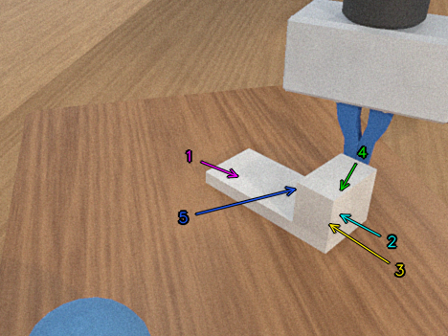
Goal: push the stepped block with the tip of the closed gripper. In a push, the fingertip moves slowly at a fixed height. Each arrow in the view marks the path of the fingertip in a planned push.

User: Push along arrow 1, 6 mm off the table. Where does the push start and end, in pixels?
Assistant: From (201, 161) to (236, 176)

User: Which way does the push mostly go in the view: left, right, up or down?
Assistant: right

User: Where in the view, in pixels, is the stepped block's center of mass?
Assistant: (304, 195)

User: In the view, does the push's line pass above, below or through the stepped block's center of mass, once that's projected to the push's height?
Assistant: Through it

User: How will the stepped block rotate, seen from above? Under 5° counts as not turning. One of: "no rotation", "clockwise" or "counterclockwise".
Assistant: no rotation
